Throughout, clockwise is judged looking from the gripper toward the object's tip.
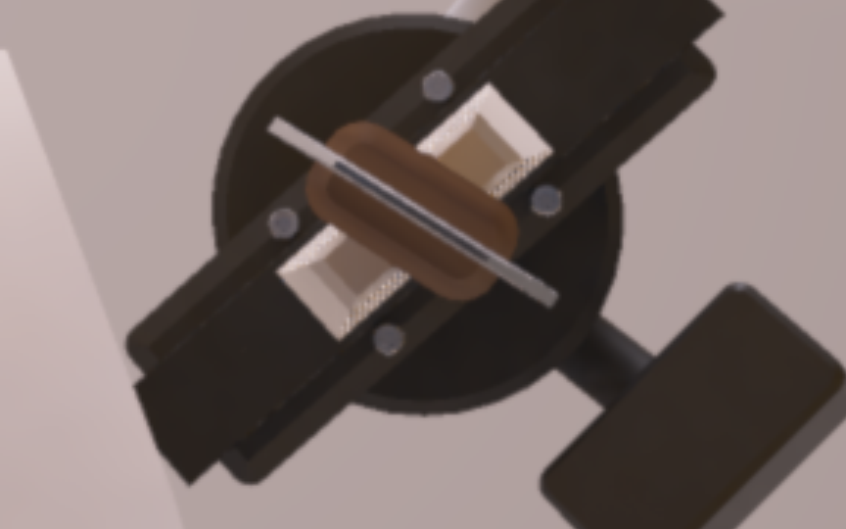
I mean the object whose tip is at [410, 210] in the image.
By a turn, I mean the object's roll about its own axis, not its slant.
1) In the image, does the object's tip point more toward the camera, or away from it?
Toward
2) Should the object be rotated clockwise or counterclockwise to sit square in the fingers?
Counterclockwise
